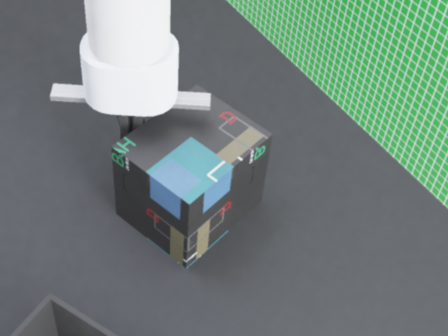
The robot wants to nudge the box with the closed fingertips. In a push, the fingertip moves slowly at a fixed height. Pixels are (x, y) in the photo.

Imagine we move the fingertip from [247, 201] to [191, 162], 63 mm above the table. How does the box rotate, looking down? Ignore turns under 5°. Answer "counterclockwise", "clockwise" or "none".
none
